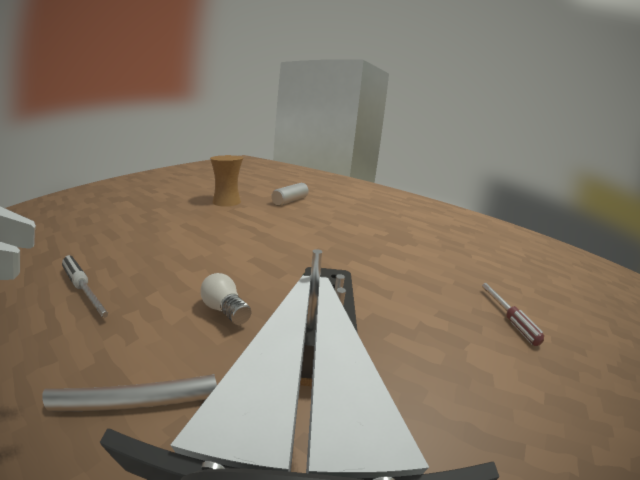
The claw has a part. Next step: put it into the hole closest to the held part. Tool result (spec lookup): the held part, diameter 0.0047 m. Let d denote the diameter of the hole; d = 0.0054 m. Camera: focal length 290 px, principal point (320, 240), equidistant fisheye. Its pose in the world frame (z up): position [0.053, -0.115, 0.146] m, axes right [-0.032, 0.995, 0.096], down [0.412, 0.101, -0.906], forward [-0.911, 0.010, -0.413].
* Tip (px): (311, 326)
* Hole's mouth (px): (311, 324)
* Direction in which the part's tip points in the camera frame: [-0.08, 0.92, 0.39]
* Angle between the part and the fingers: 90 degrees
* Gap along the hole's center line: 0.17 cm
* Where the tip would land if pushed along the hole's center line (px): (310, 328)
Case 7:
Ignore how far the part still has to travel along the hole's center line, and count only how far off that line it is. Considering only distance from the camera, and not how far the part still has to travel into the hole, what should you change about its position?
Move it farther from the camera
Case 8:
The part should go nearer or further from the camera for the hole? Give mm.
Further, 3.5 mm.
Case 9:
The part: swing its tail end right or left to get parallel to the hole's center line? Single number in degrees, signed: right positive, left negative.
1
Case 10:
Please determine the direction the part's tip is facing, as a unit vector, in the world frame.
[0.03, 0.01, -1.00]
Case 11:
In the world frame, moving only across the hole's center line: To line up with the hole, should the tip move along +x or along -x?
-x
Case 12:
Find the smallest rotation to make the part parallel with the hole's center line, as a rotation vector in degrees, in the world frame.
[-1, 2, 0]
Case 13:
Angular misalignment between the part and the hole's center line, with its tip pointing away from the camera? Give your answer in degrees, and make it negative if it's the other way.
-2
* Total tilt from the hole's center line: 2 degrees
